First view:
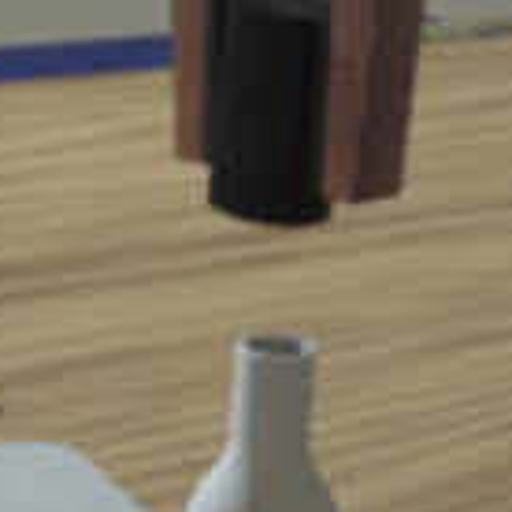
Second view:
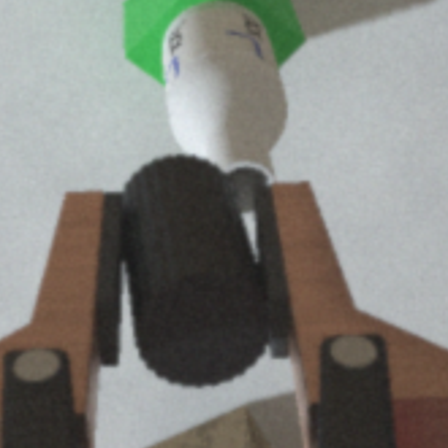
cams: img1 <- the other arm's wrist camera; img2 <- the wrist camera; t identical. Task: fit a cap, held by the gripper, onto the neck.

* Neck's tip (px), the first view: (277, 345)
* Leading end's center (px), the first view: (269, 206)
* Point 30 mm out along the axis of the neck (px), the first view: (295, 106)
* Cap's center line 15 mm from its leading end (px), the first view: (283, 90)
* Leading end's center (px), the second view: (177, 205)
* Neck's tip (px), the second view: (244, 190)
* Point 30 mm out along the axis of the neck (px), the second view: (271, 321)
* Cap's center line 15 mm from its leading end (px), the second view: (191, 272)
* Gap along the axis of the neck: 1.42 cm
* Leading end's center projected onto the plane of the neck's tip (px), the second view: (171, 151)
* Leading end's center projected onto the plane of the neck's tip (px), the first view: (261, 313)

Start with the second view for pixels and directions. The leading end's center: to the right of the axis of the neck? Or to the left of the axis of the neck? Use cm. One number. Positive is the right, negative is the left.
-0.99

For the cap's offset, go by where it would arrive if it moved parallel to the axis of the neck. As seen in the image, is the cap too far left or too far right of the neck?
Too far left

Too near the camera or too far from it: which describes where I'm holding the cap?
Too near the camera.

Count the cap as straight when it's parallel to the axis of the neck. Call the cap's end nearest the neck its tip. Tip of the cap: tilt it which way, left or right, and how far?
4° to the right

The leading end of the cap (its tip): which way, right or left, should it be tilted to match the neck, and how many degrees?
Right, 4°

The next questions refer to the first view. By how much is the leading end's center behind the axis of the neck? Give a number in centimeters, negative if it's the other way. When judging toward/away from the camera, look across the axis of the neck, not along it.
+1.29
